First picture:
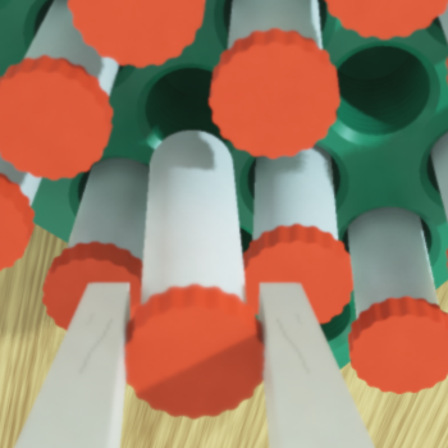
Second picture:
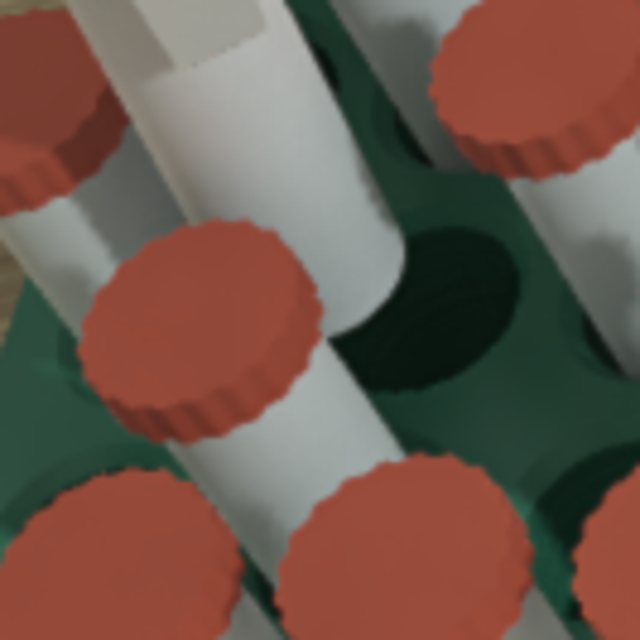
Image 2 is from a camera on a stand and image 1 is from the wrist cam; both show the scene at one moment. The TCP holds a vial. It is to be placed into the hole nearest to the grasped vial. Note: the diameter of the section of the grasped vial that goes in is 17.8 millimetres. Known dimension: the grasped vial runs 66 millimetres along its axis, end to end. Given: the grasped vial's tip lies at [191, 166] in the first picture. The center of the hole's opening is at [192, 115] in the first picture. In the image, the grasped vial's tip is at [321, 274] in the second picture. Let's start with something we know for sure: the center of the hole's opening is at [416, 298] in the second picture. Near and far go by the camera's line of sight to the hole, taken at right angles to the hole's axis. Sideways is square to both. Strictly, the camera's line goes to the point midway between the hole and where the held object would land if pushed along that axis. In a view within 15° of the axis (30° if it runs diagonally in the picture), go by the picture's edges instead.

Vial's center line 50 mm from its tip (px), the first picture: [193, 302]
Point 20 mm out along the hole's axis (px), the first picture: [184, 163]
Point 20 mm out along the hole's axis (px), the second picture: [338, 180]
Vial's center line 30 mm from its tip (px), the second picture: [225, 94]
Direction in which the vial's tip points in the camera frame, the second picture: [0.15, 0.62, 0.77]
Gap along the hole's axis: 10.5 mm
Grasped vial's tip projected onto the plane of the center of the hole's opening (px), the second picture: [362, 334]
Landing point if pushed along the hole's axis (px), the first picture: [194, 141]
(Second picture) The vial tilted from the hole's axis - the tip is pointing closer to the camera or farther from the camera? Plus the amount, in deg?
Farther, 5 deg
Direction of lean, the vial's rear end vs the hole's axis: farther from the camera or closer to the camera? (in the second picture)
Closer
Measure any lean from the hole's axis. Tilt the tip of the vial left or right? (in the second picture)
Right
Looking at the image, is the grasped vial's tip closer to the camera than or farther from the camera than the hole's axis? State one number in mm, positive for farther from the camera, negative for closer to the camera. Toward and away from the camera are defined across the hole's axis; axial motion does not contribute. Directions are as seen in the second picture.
-0.1
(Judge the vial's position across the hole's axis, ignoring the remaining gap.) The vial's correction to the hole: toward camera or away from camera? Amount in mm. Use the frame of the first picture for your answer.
Toward camera, 6.4 mm.
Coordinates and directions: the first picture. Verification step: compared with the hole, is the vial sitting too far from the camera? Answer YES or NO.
YES
